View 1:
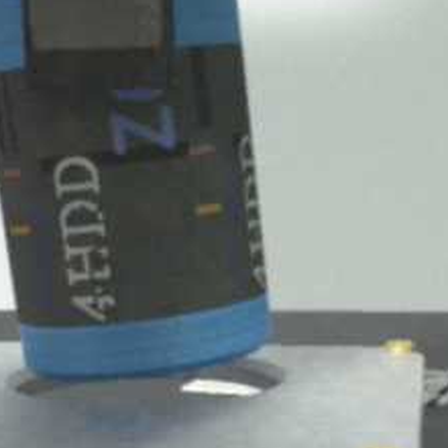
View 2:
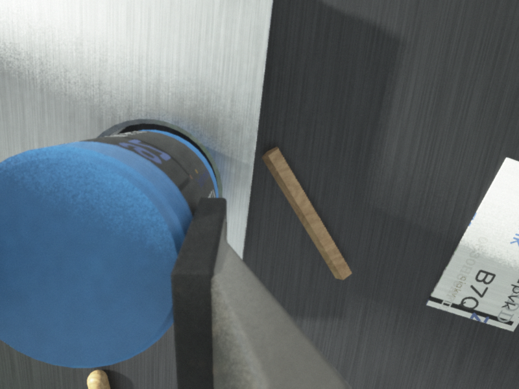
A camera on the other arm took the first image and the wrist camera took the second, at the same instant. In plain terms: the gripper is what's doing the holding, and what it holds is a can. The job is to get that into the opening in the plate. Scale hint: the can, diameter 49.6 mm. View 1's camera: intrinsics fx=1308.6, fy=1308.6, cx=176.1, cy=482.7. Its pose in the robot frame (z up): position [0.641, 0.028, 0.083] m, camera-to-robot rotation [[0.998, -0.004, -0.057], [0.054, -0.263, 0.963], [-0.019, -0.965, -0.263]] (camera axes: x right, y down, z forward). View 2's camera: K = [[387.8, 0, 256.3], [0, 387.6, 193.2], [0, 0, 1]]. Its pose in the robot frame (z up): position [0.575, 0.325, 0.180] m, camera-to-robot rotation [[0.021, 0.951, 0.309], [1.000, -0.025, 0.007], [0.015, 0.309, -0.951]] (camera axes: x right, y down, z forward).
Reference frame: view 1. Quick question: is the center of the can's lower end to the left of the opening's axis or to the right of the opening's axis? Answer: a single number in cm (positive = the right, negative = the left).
0.1
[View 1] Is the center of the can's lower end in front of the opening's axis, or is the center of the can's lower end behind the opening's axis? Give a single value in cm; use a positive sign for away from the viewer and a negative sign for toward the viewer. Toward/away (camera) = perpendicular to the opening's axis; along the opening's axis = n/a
0.2
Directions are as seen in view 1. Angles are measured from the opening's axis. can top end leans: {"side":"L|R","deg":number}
{"side":"L","deg":6}
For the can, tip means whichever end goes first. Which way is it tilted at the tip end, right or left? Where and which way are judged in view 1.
right
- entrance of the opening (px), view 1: [147, 375]
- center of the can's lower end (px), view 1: [149, 356]
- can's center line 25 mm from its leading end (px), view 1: [133, 230]
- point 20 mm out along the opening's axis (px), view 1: [144, 274]
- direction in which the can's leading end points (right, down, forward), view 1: [0.12, 0.96, 0.26]
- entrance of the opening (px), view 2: [150, 191]
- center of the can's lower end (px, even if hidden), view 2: [154, 194]
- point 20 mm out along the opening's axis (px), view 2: [136, 208]
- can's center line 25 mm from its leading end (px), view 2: [134, 211]
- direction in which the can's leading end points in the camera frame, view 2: [-0.01, -0.21, 0.98]
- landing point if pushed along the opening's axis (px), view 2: [156, 192]
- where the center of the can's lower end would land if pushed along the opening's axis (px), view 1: [149, 373]
